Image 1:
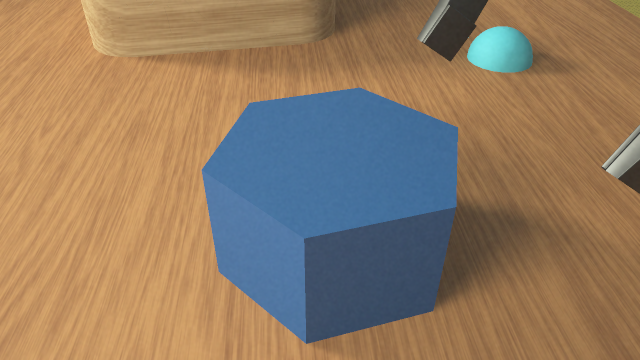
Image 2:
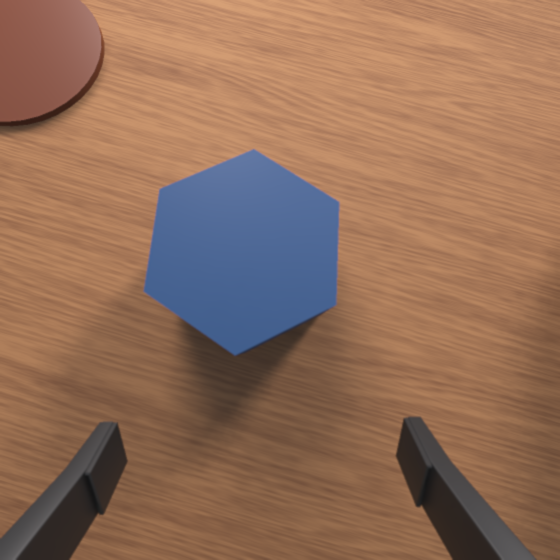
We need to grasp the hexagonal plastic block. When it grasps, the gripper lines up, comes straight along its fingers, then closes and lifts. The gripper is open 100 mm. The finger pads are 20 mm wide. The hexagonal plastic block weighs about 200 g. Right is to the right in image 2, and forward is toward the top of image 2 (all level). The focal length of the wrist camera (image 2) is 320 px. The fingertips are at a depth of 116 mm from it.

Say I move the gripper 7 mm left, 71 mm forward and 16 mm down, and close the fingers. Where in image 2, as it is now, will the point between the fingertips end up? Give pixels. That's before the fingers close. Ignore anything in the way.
(249, 261)

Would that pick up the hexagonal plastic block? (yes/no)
yes

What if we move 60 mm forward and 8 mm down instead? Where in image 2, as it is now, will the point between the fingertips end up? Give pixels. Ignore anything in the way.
(264, 282)

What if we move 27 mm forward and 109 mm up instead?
(203, 488)
